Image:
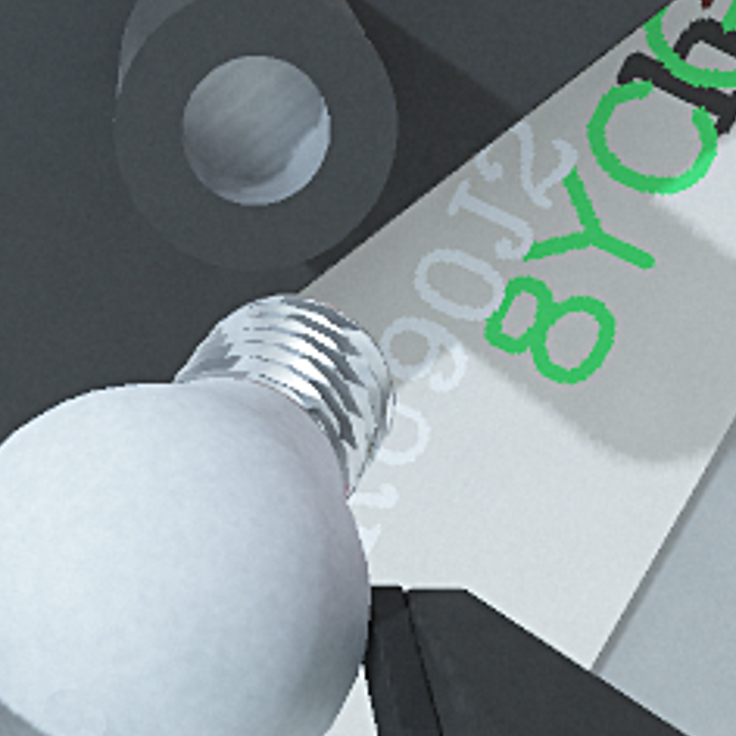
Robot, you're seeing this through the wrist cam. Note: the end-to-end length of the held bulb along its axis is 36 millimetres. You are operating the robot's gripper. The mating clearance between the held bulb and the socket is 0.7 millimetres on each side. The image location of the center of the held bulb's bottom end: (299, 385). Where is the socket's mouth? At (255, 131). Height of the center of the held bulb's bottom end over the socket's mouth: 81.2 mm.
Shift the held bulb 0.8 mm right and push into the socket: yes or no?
No. Tilt the held bulb's back end 20° right and 10° up in the image, pivoting on its leading end. Then make that move, and guide it straight in.
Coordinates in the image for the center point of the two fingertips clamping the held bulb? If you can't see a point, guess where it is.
(152, 623)
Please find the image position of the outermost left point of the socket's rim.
(181, 131)
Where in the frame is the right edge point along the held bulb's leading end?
(395, 400)
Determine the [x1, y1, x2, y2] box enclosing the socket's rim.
[181, 56, 329, 204]
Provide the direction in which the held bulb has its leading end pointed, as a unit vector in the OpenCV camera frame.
[0.33, -0.50, 0.80]
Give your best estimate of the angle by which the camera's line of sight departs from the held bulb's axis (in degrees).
30
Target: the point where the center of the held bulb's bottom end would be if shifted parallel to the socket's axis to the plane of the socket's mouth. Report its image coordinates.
(247, 133)
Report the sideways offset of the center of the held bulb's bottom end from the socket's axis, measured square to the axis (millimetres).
0.8
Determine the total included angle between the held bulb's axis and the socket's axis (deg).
22
